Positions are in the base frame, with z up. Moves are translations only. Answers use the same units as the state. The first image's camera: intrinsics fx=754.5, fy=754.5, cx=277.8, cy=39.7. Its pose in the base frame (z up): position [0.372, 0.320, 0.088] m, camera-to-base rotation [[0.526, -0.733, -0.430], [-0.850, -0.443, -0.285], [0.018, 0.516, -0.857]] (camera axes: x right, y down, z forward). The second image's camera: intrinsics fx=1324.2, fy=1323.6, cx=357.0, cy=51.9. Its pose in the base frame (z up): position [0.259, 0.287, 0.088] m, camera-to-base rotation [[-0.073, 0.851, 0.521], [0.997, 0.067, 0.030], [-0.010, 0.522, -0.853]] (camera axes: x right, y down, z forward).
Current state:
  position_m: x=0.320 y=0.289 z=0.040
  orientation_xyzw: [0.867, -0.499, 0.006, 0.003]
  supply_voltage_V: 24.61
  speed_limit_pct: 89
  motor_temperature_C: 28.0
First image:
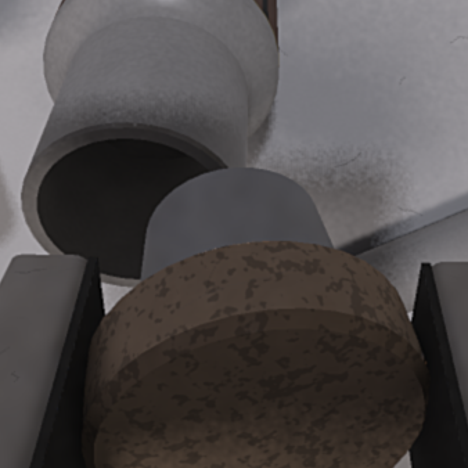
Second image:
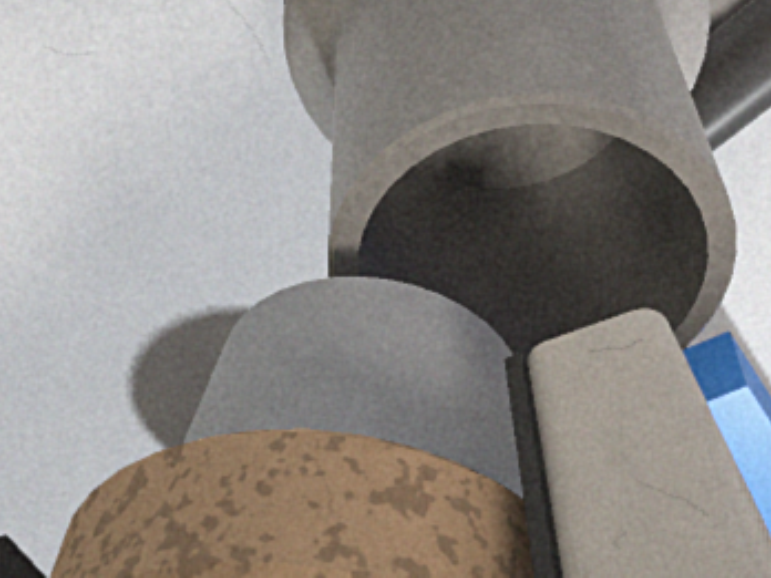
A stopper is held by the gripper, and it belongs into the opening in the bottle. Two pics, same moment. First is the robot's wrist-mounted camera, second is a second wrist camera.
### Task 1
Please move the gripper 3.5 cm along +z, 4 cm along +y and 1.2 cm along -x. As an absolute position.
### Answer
x=0.308 y=0.329 z=0.075
